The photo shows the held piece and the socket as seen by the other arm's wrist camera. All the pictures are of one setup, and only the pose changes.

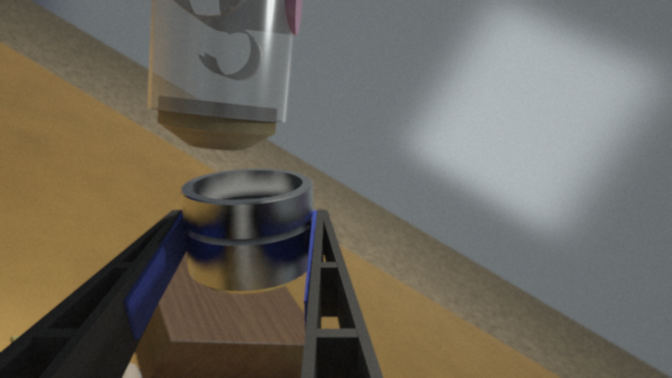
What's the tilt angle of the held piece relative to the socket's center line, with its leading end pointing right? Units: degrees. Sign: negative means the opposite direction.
-8
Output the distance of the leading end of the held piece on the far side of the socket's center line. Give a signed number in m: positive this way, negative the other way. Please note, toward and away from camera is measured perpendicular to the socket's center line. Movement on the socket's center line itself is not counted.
-0.0047
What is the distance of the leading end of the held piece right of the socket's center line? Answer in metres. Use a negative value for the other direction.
-0.0070
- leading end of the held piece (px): (217, 147)

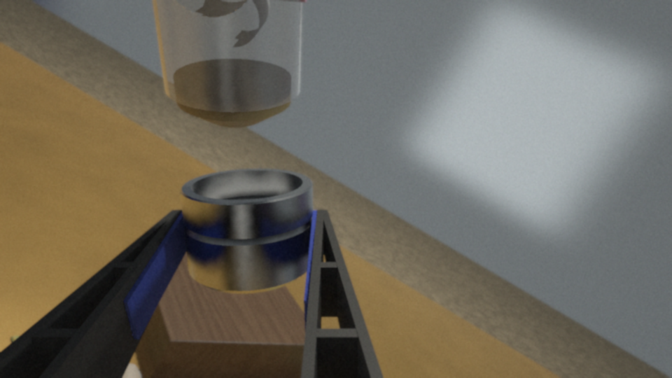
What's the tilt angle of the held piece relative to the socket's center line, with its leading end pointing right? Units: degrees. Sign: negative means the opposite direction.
-1
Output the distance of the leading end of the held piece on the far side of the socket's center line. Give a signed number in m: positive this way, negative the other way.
-0.0001
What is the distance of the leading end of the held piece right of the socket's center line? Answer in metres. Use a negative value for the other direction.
-0.0020
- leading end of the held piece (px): (236, 116)

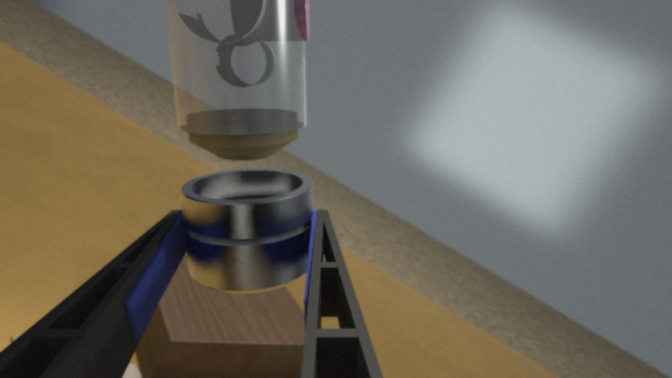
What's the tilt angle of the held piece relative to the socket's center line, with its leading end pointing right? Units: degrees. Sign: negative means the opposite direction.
0
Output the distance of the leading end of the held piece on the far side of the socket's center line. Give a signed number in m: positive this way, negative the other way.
0.0002
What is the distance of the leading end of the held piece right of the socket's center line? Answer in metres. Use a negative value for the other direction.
-0.0002
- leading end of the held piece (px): (245, 155)

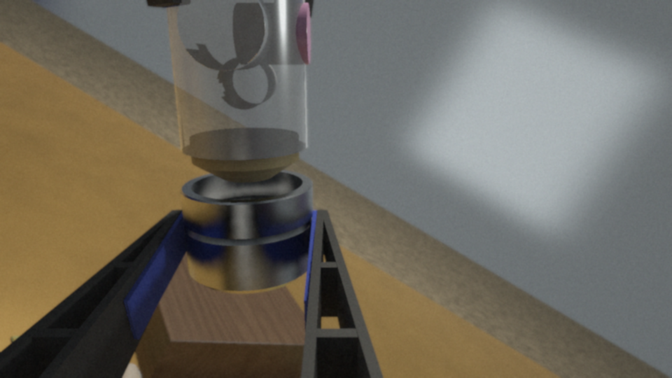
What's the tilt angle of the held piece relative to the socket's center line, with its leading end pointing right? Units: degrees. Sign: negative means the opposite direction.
0
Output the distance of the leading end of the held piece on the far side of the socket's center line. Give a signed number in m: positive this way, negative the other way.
0.0000
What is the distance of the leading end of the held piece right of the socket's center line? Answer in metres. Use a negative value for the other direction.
0.0000
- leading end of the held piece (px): (247, 175)
